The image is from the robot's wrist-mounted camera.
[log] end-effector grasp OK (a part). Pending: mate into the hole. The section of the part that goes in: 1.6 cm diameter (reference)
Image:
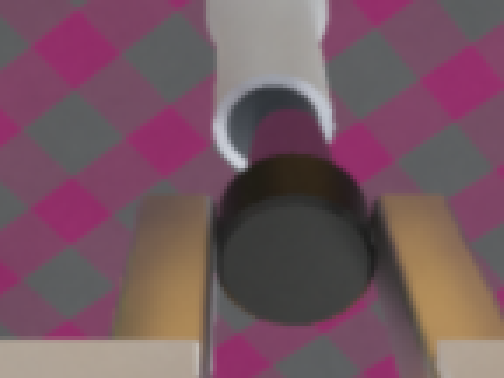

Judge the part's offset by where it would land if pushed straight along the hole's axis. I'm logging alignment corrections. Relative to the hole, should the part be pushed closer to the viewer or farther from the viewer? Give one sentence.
It should be pushed closer to the viewer.
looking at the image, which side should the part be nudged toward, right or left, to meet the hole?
left
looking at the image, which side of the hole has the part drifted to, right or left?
right
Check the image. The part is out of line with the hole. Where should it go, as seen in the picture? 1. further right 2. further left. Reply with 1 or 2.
2
